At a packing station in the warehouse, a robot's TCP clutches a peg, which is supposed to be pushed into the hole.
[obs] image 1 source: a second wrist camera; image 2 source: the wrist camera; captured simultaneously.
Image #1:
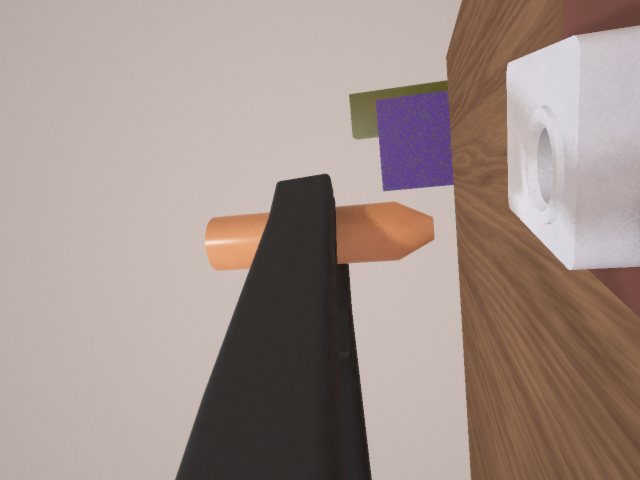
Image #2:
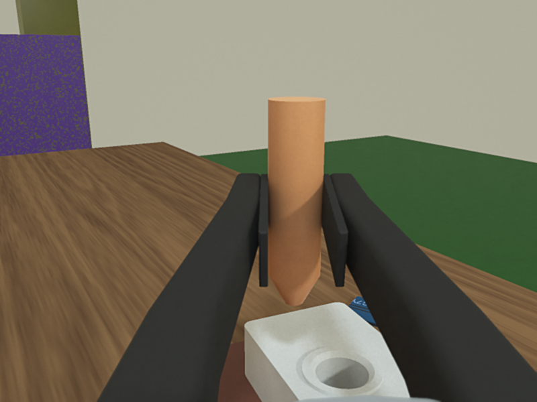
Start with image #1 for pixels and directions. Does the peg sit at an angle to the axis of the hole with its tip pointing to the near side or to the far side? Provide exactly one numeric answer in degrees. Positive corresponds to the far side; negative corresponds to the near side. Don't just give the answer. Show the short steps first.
Tip at [433, 228]
50 mm back along its center line: [263, 240]
If it were straight, that would be at [263, 240]
The difference has a component of 0.0 px to the near side
At about 1.15 px/mm, that's 0.0 / 1.15 = 0.0 mm
Its tail end leans asin(0.0 / 50) = 0° that way
Answer: 0
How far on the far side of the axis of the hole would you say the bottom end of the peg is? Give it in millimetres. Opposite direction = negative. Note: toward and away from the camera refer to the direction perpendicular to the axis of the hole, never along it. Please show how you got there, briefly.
Image #1: tip at [433, 228], hole at [539, 166]
Image #2: tip at [293, 301], hole at [342, 368]
Let g be the gap along the axis, d the offset away from image #1's camera, and s the offset downward in image #1
s ≈ 13.5 mm
In image #1 it looks 26.8 mm out along the axis: 0.97 g + 0.24 d - 0.01 s = 26.8
In image #2 it looks -16.7 mm across the axis (right is positive): -0.72 d - 0.7 s = -16.7
Solving: g = 25.3 mm, d = 10.1 mm
Answer: 10.1
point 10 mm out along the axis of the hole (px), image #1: [495, 171]
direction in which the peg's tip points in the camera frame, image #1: [0.97, -0.07, -0.22]
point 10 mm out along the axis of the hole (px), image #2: [343, 342]
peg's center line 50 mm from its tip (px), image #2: [295, 149]
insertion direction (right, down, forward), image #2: [0.00, 0.96, 0.28]
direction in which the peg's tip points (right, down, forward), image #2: [0.00, 0.96, 0.28]
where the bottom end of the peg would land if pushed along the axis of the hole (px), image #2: [292, 367]
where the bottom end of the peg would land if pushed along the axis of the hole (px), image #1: [531, 221]
